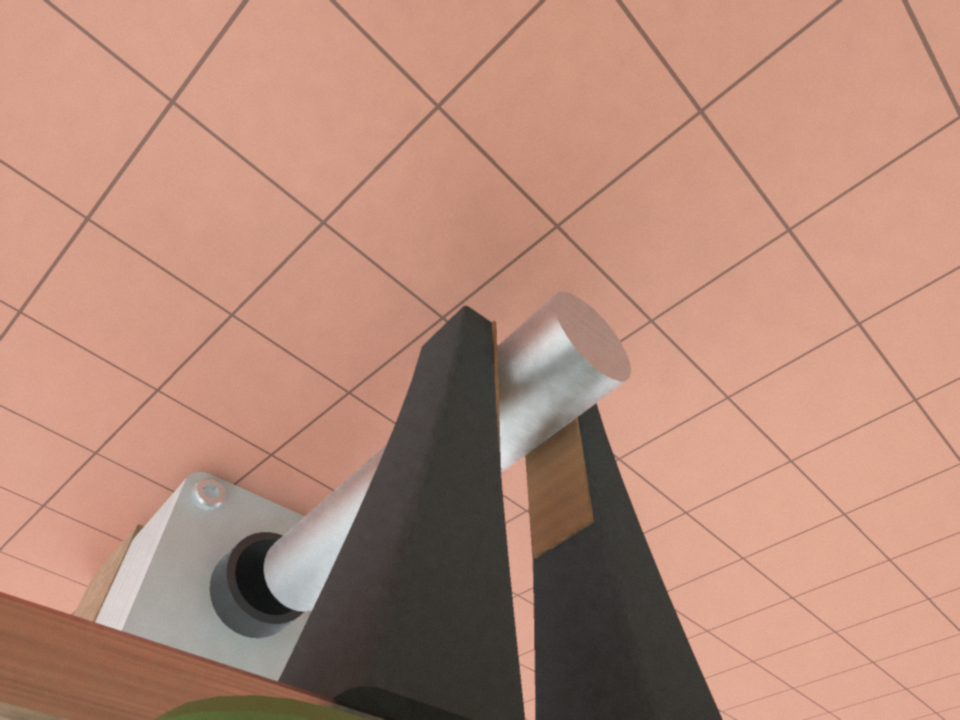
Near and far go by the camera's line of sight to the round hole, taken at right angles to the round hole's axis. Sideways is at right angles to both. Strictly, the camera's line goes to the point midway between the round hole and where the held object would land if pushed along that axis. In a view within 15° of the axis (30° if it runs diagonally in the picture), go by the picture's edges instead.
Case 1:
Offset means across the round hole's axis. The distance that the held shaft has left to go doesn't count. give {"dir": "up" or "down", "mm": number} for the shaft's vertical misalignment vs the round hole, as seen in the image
{"dir": "down", "mm": 3.0}
